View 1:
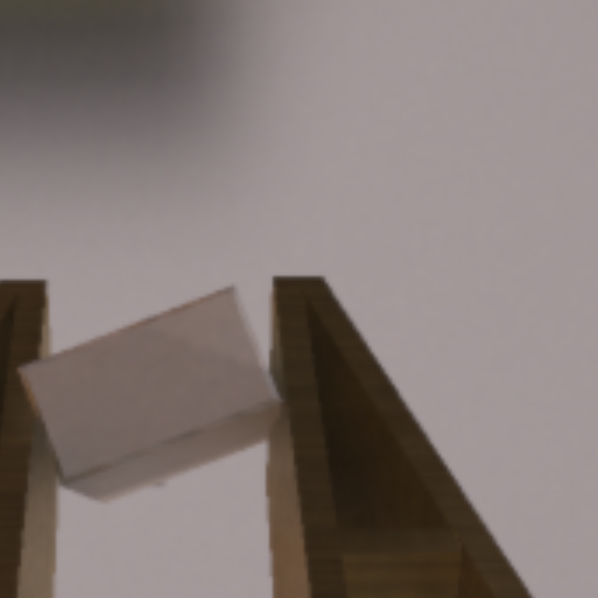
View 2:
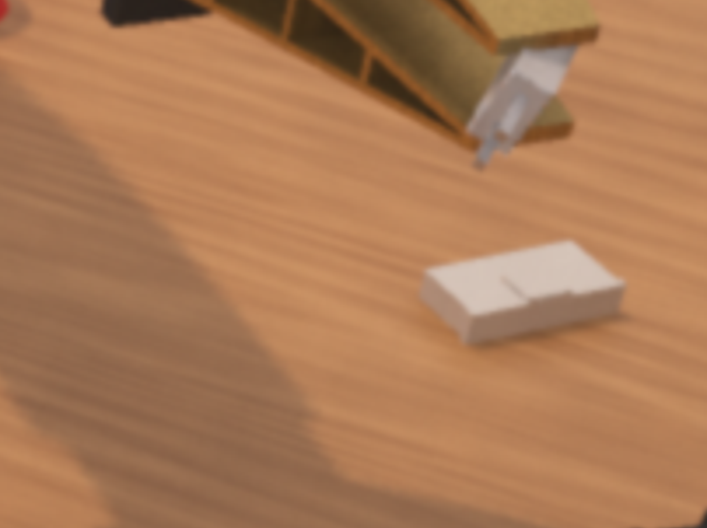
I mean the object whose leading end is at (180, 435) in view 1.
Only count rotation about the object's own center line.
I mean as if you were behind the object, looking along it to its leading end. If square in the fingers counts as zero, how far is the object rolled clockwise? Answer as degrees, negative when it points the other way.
-20
